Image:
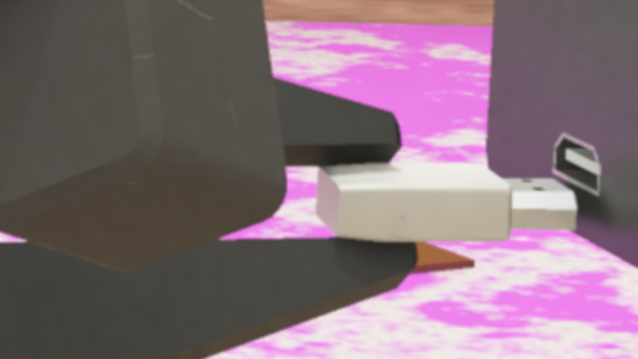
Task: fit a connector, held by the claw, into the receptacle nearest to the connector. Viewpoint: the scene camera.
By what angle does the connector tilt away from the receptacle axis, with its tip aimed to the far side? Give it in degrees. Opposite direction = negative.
-7
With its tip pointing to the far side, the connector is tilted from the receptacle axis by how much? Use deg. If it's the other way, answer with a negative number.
-7
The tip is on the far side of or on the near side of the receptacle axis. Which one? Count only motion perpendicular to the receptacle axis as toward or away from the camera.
far side
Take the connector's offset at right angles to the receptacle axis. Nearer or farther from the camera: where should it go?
nearer
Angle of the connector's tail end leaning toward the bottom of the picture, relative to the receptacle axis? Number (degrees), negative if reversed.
-1
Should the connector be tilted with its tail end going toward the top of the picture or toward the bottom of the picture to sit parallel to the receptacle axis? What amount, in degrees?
down, 1 degree
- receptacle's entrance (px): [577, 162]
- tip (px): [563, 202]
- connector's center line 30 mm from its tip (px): [335, 201]
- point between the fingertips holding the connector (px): [402, 199]
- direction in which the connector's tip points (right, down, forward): [0.96, 0.04, 0.27]
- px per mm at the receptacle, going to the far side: 3.0
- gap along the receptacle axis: 1.4 mm
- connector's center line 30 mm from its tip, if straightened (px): [342, 207]
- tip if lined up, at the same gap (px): [567, 162]
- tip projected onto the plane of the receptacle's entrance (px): [573, 202]
